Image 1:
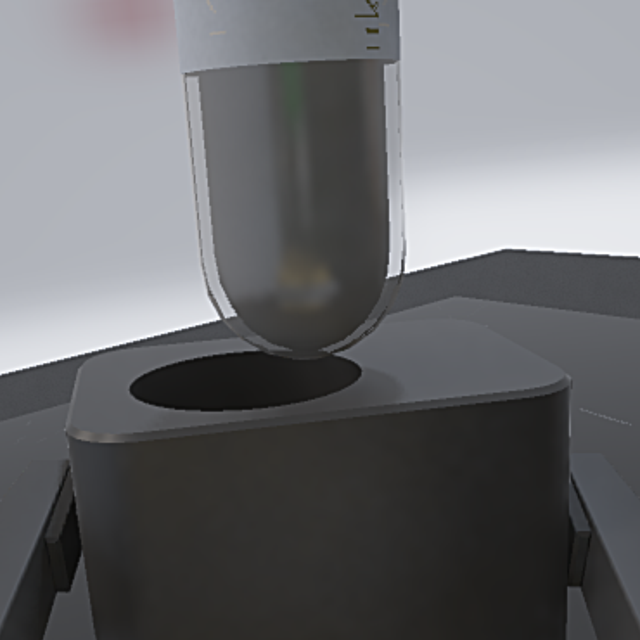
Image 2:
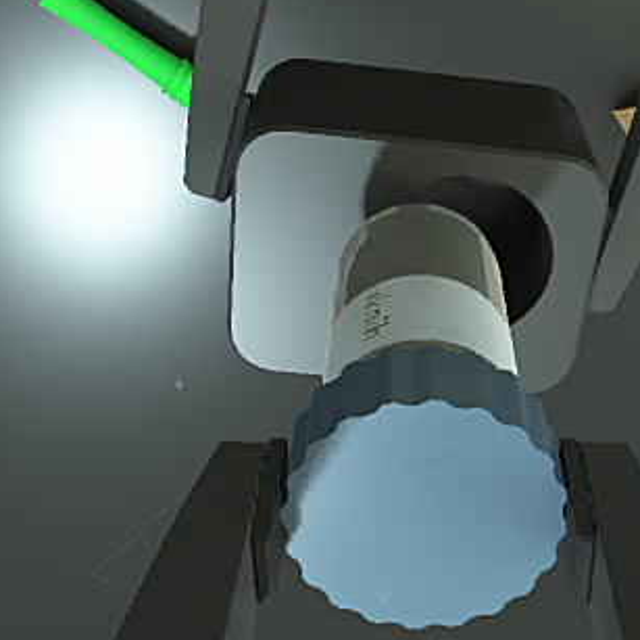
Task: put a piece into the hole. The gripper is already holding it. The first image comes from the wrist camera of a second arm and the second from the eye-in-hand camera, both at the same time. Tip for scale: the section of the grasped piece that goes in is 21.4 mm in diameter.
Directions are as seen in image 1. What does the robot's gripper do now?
Move the piece 7 mm left. Then slide it straight in.

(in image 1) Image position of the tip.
(309, 354)

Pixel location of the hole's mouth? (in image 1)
(246, 377)

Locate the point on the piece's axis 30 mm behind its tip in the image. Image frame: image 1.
(289, 54)

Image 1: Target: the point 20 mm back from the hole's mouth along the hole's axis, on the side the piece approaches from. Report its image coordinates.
(230, 186)

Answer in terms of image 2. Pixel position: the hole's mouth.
(463, 260)

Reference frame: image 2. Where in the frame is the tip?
(416, 252)

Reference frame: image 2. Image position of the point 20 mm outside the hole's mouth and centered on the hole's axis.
(471, 330)

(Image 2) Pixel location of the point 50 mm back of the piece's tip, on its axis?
(423, 468)

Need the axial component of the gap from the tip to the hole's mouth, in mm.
2 mm

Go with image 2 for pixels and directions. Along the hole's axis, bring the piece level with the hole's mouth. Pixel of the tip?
(416, 245)

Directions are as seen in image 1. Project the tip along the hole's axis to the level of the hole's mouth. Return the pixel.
(310, 374)
